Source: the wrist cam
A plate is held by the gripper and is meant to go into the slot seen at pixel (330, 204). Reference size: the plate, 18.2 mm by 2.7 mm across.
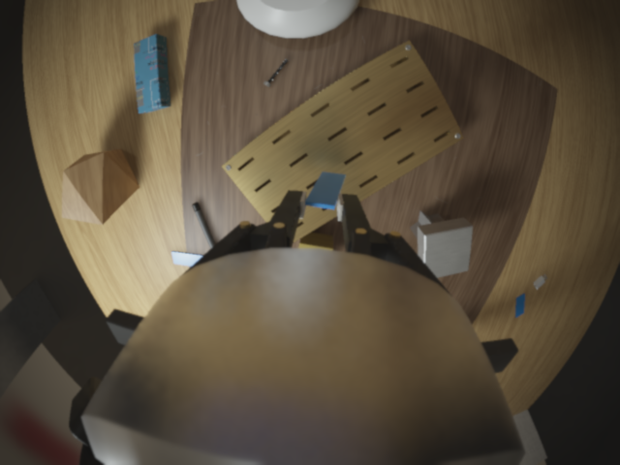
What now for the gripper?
Tilt the plate's tail end 12° right and 7° closer to the camera, pivoting on its tip. Twist it 38° counterclockwise, as seen from its tail end. Move the plate 5 mm left and 36 mm farther from the camera. Then slide it straight in.
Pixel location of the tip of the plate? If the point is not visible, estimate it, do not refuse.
(333, 174)
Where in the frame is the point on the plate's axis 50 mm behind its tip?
(320, 204)
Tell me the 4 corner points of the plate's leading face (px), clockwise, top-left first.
(322, 171), (345, 174), (345, 177), (322, 174)
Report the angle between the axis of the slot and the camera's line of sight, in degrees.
20°
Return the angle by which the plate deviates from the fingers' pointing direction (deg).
13°
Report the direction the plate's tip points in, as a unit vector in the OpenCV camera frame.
[0.24, -0.55, 0.80]
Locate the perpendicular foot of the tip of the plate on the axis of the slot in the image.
(331, 218)
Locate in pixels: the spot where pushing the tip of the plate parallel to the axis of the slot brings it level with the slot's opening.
(332, 166)
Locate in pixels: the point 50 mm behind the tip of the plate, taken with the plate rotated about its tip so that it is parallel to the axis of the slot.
(337, 194)
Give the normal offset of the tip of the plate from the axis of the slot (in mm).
36 mm
